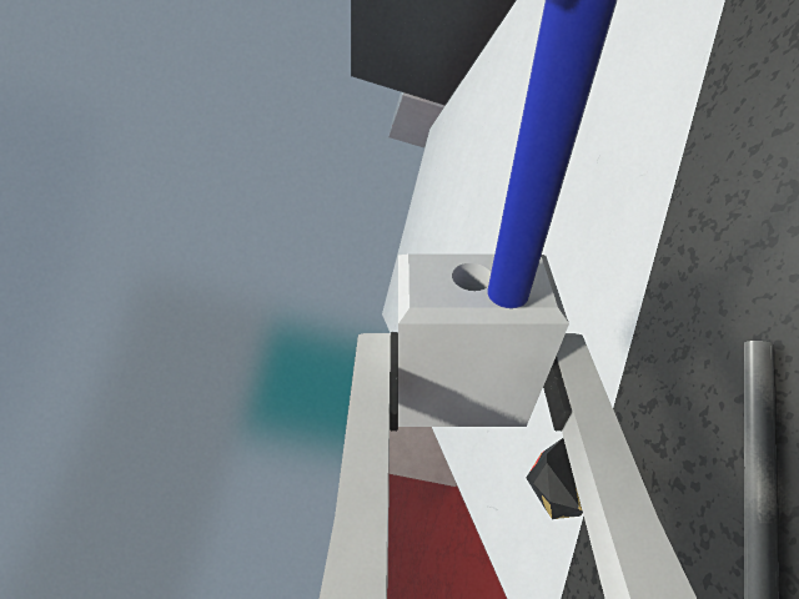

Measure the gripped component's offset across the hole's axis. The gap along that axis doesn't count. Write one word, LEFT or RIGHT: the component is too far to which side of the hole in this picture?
RIGHT

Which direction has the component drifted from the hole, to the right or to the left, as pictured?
It has drifted to the right.

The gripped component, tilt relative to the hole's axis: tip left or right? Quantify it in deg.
0 degrees

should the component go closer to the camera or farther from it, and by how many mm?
farther from the camera, 4 mm

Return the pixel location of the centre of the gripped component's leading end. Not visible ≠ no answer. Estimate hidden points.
(507, 297)

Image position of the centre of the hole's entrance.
(472, 276)

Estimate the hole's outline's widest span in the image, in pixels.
41

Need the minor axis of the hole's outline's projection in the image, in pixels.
28

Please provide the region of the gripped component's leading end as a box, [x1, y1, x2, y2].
[492, 287, 521, 308]

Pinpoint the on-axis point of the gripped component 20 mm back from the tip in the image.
(529, 207)

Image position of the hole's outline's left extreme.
(452, 272)

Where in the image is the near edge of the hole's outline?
(468, 290)

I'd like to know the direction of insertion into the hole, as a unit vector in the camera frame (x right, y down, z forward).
[0.00, 0.69, 0.72]

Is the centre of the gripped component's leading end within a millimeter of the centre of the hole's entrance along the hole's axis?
Yes

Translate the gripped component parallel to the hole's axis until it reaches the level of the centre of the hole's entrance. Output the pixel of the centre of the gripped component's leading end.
(506, 298)
